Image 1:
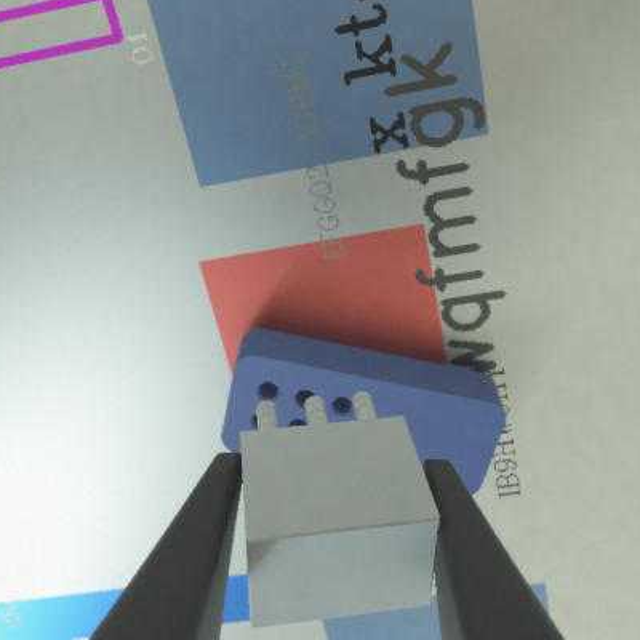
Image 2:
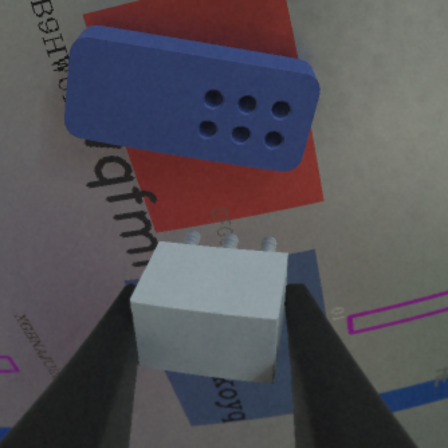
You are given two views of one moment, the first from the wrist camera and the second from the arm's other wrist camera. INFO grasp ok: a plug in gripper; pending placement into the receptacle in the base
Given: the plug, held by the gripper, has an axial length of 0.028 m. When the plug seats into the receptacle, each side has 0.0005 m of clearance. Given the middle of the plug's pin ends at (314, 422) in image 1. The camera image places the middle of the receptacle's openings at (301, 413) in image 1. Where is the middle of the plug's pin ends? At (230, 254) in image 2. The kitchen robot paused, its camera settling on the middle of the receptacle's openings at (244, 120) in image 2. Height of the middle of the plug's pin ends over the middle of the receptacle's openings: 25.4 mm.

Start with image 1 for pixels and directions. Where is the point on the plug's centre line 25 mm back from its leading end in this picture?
(340, 557)
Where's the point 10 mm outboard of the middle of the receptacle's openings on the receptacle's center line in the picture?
(298, 447)
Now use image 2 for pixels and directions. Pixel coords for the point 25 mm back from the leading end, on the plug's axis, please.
(206, 335)
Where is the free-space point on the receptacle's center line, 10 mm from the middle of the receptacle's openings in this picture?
(245, 140)
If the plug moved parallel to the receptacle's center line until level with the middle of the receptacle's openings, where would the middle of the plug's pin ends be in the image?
(230, 190)
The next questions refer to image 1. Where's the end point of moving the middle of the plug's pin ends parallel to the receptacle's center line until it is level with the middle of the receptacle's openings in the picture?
(318, 336)
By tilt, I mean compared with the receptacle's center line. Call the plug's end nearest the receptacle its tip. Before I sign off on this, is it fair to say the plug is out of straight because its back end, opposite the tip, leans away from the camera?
Yes
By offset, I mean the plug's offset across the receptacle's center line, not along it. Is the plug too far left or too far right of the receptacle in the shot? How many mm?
Right, 2.5 mm
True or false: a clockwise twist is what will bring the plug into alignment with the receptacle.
True
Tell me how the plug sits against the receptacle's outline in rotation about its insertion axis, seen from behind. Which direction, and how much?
Counterclockwise, 12 degrees
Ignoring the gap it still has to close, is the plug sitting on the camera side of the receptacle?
Yes
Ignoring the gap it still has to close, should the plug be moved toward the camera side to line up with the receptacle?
No
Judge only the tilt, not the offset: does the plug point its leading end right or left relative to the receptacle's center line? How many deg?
left, 10°
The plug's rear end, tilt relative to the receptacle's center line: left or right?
right
